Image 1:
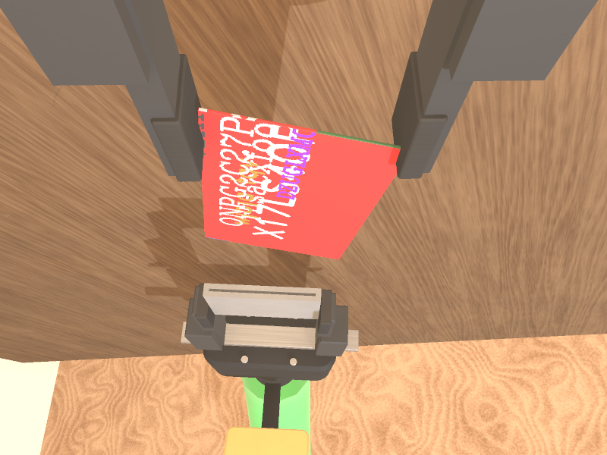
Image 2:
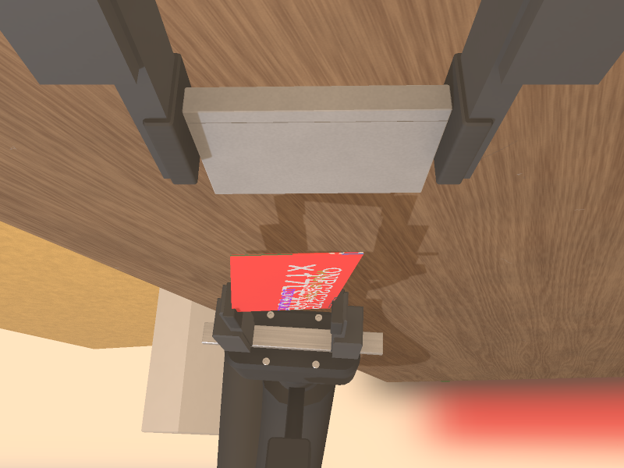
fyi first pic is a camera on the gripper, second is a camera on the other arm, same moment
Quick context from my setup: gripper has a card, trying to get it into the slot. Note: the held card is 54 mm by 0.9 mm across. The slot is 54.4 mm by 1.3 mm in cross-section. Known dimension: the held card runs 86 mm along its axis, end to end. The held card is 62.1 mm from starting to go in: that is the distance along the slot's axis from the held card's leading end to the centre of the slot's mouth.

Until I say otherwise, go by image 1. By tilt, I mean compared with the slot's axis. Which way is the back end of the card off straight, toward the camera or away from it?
Toward the camera, by 2.2°.
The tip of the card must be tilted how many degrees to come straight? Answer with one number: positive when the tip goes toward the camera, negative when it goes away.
+2.2°
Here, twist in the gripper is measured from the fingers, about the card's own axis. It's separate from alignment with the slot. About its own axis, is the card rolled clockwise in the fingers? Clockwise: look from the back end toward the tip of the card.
Yes
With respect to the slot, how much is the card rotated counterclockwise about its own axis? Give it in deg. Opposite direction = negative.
-4.3
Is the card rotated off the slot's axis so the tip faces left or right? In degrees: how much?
8.1° left
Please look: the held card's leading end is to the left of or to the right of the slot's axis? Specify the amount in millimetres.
8.3 mm right
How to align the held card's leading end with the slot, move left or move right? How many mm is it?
8.3 mm left
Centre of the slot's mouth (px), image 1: [262, 292]
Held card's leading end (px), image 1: [272, 247]
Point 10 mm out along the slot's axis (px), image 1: [260, 286]
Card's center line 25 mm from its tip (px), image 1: [279, 223]
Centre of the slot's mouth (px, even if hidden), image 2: [317, 182]
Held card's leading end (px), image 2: [298, 254]
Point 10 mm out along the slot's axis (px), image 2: [317, 198]
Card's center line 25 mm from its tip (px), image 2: [292, 274]
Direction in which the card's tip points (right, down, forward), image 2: [0.13, -0.39, -0.91]
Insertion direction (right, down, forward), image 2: [-0.02, -0.39, -0.92]
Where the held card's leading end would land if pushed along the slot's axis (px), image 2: [289, 179]
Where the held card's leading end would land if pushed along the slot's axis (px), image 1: [278, 290]
